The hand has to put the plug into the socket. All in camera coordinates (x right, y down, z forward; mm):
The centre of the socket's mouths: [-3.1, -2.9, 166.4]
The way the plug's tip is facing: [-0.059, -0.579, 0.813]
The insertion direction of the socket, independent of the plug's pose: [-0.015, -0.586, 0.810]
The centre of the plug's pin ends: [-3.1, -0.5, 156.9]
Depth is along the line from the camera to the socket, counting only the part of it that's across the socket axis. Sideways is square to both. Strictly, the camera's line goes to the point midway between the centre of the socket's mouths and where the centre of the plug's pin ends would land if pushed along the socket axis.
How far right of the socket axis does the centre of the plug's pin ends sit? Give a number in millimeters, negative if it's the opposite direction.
-0.1
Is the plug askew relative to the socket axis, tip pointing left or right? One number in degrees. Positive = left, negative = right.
+3
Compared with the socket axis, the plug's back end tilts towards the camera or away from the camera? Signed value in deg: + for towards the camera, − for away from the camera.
0
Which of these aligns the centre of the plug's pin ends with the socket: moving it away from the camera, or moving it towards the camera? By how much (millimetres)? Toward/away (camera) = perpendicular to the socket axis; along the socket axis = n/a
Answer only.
3.6 mm away
